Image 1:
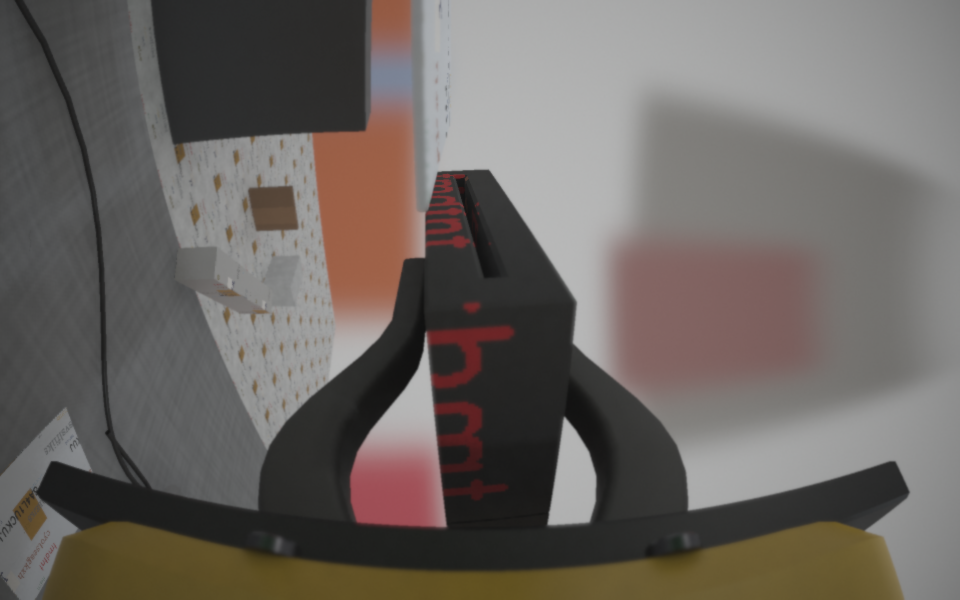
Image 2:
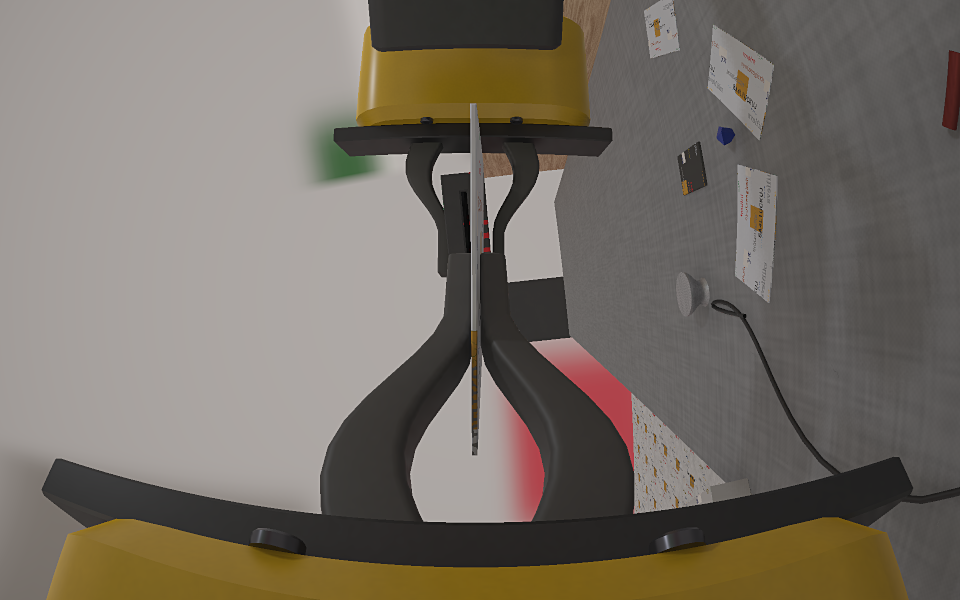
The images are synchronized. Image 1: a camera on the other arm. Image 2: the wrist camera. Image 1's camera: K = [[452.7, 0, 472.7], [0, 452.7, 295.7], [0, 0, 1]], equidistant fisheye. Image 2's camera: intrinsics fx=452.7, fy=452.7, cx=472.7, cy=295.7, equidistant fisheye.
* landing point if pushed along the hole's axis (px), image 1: (444, 226)
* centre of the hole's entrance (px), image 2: (470, 267)
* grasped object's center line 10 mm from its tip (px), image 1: (439, 77)

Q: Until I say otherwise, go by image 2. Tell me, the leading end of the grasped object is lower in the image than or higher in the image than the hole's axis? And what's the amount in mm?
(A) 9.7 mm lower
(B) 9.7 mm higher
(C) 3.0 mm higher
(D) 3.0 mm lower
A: B

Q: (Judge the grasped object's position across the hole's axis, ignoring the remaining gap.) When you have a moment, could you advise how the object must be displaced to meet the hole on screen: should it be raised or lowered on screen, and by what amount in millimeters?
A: Lowered, 9.7 mm

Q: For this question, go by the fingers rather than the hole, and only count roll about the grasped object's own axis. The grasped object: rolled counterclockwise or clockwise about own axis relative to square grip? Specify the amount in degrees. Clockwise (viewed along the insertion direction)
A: 0°
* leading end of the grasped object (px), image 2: (482, 245)
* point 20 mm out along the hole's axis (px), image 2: (470, 279)
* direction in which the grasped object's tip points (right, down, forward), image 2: [0.03, -0.19, 0.98]
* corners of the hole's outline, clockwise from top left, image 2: (460, 192), (466, 192), (480, 338), (475, 339)

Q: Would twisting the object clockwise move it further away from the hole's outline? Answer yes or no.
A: Yes

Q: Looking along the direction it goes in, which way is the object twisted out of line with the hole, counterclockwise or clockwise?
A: It's twisted 5° clockwise out of line.
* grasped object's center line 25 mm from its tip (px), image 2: (481, 252)
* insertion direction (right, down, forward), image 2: [0.01, -0.24, 0.97]
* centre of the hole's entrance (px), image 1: (470, 208)
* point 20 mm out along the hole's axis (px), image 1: (467, 88)
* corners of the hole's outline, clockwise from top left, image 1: (455, 176), (464, 175), (502, 273), (484, 274)
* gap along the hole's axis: 11.8 mm

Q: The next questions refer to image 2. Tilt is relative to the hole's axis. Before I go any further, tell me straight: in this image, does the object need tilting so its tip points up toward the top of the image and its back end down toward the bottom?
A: Yes

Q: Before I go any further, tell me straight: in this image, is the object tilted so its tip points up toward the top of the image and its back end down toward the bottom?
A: No

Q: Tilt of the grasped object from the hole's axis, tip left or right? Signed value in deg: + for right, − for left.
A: 2

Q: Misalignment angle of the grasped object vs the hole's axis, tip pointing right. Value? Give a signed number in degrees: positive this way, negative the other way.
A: 2
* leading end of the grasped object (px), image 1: (440, 147)
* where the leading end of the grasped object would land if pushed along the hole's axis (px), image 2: (481, 241)
